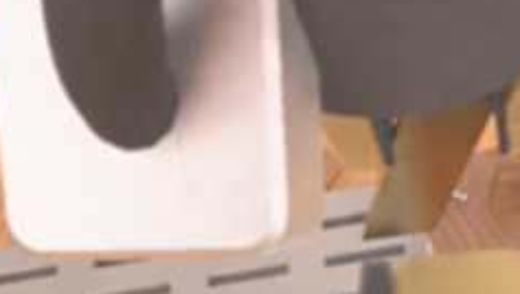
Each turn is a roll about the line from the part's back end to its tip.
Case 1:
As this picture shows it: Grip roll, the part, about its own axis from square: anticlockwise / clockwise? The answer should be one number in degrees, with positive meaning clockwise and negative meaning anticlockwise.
-11
